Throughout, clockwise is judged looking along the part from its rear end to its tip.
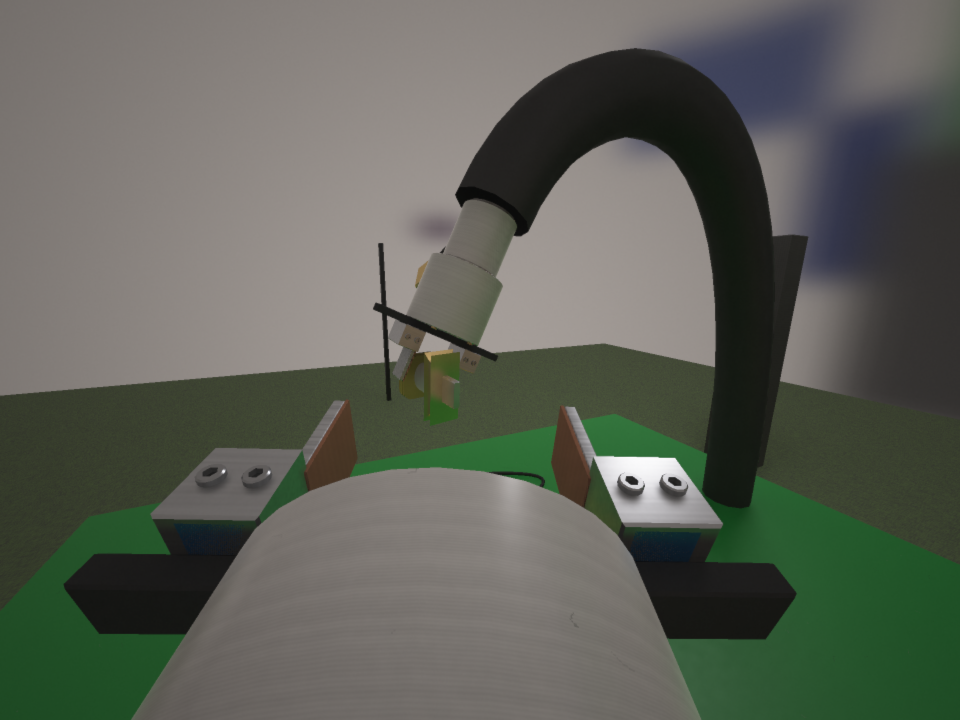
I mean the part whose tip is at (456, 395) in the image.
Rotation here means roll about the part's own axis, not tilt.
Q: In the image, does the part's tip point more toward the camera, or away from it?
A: Toward
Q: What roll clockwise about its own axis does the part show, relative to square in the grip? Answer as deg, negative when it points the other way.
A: 25
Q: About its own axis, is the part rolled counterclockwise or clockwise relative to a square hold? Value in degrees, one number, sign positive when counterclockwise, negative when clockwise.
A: -25
